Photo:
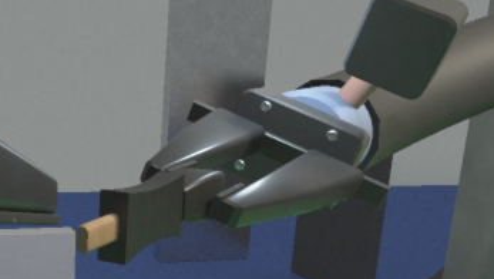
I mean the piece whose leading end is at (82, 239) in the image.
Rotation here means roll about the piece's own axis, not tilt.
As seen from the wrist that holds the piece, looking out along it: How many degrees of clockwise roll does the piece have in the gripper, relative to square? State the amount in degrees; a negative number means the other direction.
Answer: +19.4
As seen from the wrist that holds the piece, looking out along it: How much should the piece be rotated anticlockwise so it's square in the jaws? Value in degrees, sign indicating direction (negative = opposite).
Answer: +19.4
